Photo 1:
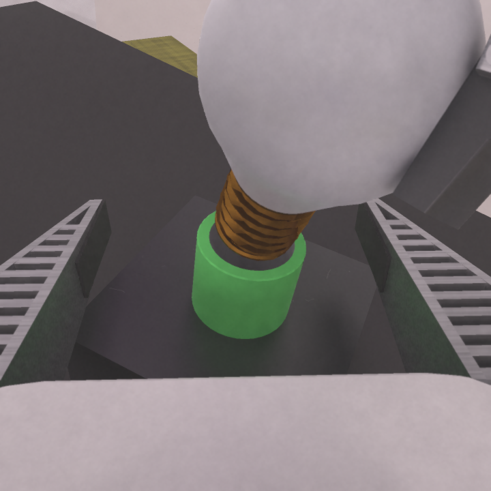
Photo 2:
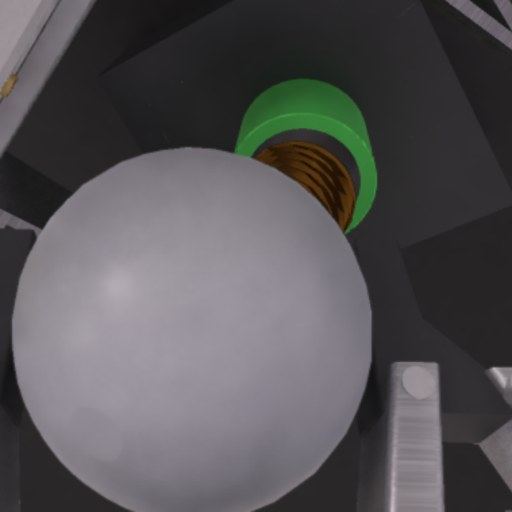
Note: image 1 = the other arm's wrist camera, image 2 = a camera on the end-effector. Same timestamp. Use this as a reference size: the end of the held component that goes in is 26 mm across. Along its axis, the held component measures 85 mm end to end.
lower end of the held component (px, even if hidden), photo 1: [254, 225]
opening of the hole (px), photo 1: [252, 239]
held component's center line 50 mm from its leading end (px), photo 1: [317, 101]
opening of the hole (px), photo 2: [301, 182]
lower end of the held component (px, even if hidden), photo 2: [301, 192]
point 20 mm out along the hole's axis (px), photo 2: [301, 221]
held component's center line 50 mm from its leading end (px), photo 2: [212, 296]
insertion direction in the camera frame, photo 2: [0.17, -0.36, 0.92]
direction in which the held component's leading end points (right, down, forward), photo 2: [0.45, -0.29, 0.85]
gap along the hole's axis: 5.7 mm
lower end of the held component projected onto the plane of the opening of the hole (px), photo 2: [301, 181]
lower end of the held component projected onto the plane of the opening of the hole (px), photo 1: [252, 239]
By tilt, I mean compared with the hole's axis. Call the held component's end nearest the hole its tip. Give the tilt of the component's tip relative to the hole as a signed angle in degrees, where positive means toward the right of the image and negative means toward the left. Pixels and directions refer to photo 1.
-9.3°
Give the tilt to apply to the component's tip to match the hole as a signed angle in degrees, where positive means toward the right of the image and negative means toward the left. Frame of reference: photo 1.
+9.3°
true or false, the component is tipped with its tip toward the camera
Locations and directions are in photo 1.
false
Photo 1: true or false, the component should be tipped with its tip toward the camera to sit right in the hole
true
